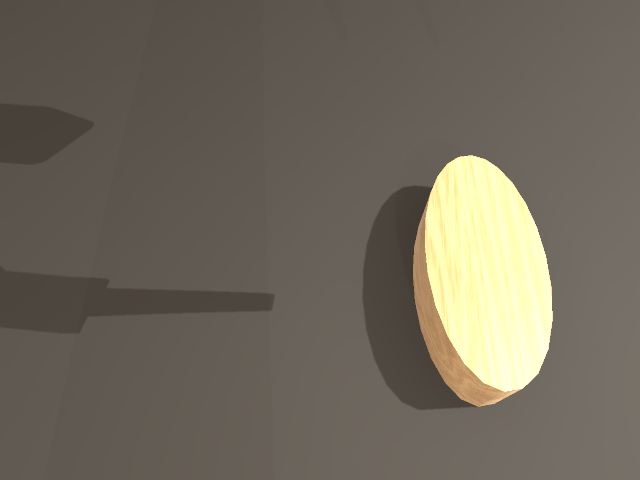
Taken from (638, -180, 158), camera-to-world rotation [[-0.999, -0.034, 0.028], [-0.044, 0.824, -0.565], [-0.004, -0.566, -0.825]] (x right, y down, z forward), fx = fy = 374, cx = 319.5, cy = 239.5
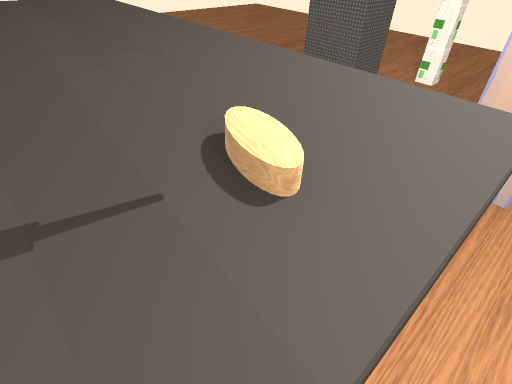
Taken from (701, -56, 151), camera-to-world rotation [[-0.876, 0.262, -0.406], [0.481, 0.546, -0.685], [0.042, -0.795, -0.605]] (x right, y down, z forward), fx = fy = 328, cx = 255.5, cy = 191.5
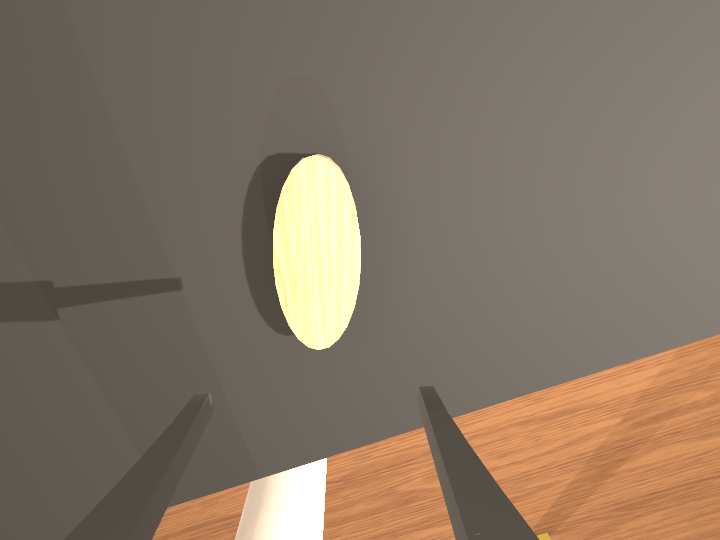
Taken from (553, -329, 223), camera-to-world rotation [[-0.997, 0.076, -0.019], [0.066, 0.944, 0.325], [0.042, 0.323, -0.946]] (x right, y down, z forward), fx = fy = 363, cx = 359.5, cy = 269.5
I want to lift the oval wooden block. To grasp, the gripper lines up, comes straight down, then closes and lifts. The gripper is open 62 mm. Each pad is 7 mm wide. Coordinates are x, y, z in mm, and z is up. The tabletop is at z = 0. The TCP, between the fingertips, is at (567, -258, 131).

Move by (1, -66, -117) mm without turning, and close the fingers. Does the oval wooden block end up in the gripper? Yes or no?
No

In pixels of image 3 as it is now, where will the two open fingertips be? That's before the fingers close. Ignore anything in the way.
(259, 157) and (372, 156)

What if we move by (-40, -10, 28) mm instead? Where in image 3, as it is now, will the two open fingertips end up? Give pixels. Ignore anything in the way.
(340, 431) and (615, 420)

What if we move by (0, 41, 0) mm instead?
(236, 500) and (419, 492)

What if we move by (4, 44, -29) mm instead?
(247, 443) and (396, 437)

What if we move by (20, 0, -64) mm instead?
(217, 312) and (350, 309)

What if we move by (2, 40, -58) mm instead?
(265, 389) and (392, 385)

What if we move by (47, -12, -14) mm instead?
(73, 354) and (267, 348)
